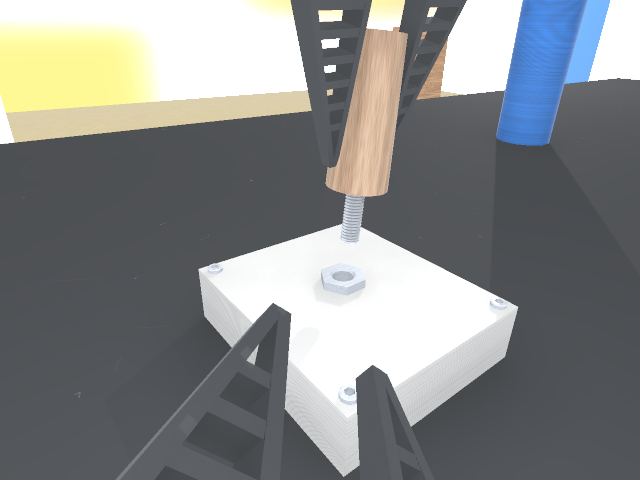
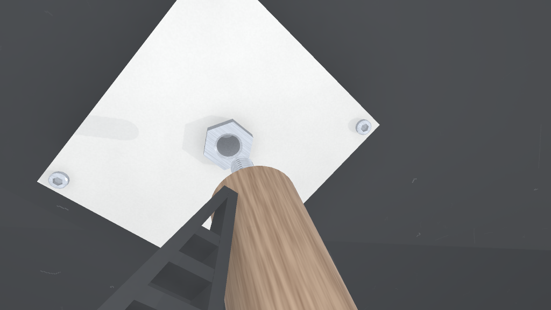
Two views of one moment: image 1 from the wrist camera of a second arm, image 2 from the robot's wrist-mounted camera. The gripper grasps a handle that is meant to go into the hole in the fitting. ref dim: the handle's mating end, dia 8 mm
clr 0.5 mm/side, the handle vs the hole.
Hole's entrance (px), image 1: x=342, y=274
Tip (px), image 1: x=349, y=240
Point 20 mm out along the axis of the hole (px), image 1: x=344, y=232
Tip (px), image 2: x=241, y=165
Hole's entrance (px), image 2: x=228, y=146
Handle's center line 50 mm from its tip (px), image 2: x=279, y=280
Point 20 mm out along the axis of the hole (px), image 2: x=231, y=168
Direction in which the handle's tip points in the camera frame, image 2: [-0.25, -0.42, 0.87]
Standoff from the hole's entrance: 15 mm
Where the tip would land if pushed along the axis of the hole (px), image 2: x=238, y=150
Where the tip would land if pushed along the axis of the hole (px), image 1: x=347, y=270

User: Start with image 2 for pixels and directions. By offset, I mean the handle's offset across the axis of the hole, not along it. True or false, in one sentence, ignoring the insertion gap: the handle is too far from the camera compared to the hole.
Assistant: True, it is too far from the camera.

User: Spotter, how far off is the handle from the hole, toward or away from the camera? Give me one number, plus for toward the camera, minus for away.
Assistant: -2 mm

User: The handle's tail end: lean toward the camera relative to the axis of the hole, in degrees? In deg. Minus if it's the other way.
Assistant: -4

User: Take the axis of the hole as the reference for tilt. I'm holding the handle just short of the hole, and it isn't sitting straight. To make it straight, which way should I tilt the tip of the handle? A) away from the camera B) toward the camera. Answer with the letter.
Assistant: A

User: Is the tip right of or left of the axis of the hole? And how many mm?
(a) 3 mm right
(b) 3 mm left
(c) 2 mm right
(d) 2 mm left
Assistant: a

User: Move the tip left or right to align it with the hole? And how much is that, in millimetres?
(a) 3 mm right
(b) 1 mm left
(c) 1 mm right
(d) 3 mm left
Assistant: d

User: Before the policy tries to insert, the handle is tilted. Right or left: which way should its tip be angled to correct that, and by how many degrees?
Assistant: Right, 3 degrees

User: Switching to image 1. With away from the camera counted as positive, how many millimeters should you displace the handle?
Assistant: -3 mm

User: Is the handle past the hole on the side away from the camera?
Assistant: Yes
